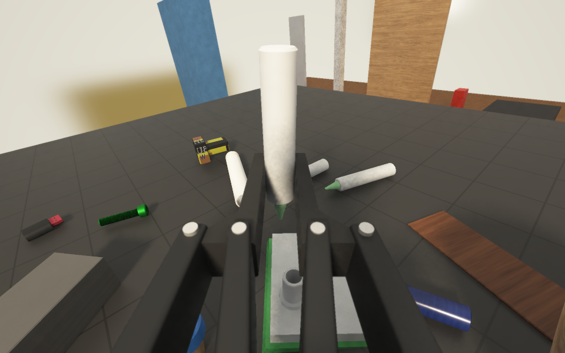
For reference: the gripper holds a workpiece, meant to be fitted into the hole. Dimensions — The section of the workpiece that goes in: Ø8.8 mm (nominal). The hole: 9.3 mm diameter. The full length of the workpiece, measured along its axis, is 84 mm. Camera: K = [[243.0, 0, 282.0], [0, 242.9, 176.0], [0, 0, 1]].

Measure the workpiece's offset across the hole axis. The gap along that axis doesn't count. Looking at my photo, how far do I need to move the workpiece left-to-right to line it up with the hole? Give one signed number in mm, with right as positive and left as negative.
+8.0 mm
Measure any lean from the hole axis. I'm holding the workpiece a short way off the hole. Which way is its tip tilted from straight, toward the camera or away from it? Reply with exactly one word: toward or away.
away
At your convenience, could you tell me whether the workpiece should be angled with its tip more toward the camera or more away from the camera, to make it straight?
Toward
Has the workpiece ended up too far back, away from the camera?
Yes
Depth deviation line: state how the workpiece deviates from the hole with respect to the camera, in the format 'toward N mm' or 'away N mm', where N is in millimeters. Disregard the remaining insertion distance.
away 14.0 mm
